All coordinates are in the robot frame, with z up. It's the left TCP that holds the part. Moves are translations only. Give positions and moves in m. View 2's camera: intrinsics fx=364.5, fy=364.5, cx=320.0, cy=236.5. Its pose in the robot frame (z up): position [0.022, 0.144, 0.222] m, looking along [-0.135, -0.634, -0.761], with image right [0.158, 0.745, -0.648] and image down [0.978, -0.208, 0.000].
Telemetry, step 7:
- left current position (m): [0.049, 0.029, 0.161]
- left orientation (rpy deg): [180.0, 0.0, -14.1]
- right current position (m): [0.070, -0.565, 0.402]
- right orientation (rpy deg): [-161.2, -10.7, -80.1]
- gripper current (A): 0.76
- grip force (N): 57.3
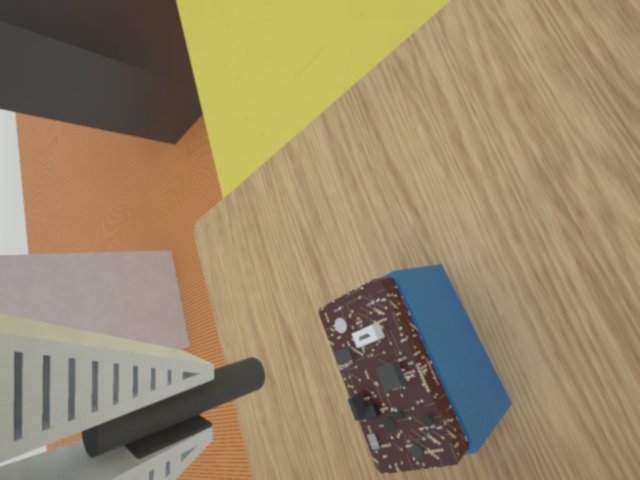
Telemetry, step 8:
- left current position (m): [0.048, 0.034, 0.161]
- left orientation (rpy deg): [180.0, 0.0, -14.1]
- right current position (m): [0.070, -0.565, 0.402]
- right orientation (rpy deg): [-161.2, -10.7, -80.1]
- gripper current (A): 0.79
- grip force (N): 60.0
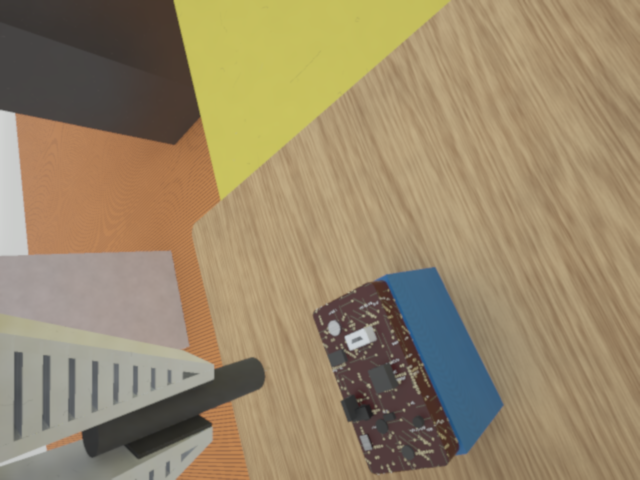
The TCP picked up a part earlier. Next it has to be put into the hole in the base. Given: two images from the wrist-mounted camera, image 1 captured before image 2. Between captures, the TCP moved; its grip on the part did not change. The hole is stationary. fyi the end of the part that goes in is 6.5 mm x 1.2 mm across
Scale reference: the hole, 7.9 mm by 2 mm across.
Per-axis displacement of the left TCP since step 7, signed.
[-0.001, 0.005, 0.000]
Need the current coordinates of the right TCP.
[0.070, -0.565, 0.402]
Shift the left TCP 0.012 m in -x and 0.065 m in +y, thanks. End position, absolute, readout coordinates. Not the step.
[0.036, 0.099, 0.161]
